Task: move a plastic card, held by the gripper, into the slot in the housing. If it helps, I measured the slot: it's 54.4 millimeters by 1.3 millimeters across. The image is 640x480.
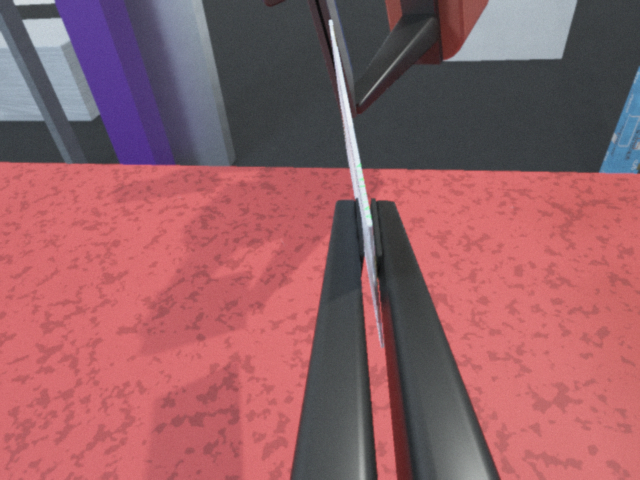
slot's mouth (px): [331, 54]
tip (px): [340, 94]
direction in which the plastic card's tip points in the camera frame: [-0.07, -0.77, 0.63]
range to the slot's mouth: 18.8 cm
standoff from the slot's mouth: 23.3 mm
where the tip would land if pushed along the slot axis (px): [339, 64]
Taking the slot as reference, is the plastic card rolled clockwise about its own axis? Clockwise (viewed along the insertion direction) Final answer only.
yes
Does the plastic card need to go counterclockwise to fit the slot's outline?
Yes
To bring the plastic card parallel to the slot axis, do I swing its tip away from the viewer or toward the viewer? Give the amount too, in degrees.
3.3° away
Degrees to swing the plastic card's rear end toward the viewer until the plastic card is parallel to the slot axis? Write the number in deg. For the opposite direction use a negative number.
3.3
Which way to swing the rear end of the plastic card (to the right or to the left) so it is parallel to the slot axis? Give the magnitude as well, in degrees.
4.2° left
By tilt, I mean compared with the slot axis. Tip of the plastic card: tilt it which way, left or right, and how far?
4.2° to the right
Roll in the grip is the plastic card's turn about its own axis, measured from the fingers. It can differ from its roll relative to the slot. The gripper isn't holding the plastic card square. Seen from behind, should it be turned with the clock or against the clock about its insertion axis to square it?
It should be turned with the clock.
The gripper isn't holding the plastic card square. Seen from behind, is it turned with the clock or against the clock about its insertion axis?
It's turned against the clock.
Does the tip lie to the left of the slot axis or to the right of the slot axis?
right
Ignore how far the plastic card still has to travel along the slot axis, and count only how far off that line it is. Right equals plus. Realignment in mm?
-2.7 mm
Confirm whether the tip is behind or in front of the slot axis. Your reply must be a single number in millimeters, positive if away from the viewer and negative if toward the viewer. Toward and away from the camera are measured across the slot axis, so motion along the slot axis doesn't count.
4.2
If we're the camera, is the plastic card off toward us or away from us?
away from us
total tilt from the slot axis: 5.4°
